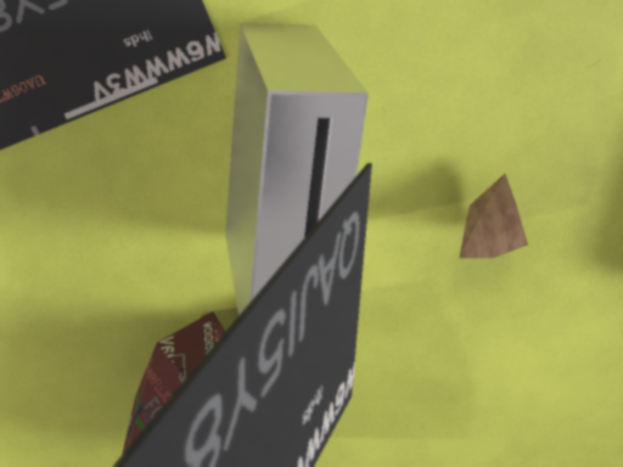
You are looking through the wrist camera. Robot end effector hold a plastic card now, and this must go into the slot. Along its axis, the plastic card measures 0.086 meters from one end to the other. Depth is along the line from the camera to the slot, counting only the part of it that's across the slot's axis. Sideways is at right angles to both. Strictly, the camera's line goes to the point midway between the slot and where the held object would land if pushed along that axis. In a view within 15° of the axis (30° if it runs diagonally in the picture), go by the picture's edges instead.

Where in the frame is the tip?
(359, 287)
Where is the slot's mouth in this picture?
(312, 221)
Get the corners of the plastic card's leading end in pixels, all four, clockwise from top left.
(367, 168), (372, 169), (352, 391), (348, 389)
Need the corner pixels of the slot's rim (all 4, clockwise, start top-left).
(317, 117), (331, 118), (307, 314), (295, 314)
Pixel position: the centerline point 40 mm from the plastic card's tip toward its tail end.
(270, 425)
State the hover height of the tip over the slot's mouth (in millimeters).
41.3 mm
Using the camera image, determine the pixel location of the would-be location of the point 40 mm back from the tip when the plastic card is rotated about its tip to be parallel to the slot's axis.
(432, 454)
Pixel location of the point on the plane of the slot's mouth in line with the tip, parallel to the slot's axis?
(315, 187)
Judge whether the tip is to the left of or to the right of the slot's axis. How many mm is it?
right, 4.0 mm
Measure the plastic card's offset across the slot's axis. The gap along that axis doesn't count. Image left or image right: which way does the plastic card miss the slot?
Image right
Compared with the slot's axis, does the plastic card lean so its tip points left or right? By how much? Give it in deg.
right, 31°
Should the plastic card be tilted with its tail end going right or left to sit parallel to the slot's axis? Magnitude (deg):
right, 31°
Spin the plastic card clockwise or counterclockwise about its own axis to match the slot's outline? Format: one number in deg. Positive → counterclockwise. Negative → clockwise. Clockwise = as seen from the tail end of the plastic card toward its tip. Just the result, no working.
-3
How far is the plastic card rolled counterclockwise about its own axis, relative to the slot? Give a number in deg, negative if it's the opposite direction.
+3
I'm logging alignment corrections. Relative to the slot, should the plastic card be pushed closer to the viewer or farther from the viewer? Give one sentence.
It should be pushed farther from the viewer.
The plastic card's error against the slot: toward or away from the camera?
Toward
